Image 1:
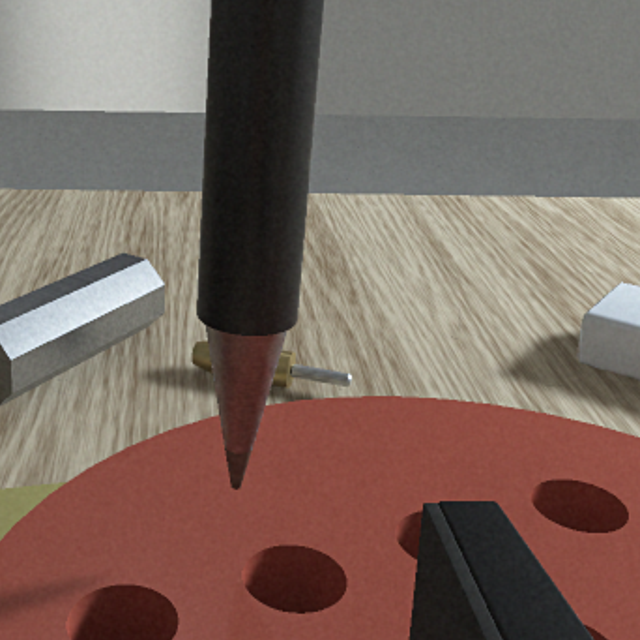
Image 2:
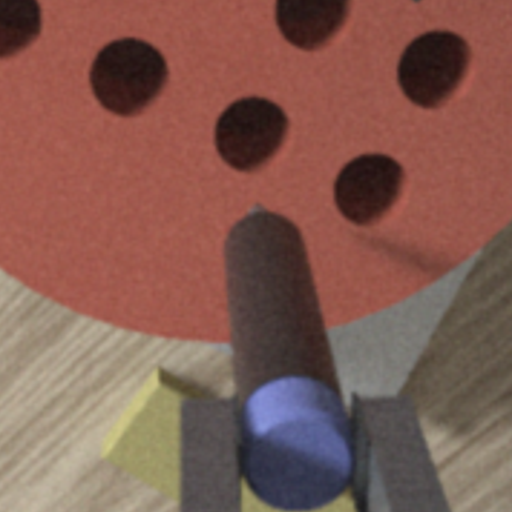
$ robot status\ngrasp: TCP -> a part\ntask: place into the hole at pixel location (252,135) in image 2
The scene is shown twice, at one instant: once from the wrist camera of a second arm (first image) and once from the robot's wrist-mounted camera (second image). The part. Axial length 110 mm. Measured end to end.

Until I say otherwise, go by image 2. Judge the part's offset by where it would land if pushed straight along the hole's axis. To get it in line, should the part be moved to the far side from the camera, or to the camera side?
To the camera side, 10.8 mm.

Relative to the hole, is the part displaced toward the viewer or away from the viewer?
Away from the viewer

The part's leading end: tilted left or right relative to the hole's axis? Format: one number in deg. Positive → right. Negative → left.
+1

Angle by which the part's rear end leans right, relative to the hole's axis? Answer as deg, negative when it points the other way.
-1

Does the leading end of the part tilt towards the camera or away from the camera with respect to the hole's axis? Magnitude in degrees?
away, 1°

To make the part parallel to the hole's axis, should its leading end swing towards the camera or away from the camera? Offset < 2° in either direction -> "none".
none
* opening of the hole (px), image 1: (294, 577)
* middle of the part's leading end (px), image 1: (235, 486)
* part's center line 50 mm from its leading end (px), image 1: (257, 150)
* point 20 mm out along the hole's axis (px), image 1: (301, 453)
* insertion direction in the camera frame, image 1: [-0.02, 0.95, 0.33]
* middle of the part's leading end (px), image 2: (257, 206)
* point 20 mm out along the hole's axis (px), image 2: (260, 163)
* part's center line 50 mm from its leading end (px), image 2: (271, 295)
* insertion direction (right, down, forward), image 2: [-0.03, -0.43, 0.90]
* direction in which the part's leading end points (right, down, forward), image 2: [-0.01, -0.41, 0.91]
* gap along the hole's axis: 10.0 mm
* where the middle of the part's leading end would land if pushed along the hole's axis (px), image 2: (253, 191)
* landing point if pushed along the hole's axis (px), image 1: (233, 544)

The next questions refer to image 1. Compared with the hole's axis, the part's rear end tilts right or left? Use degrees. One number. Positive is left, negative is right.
-1
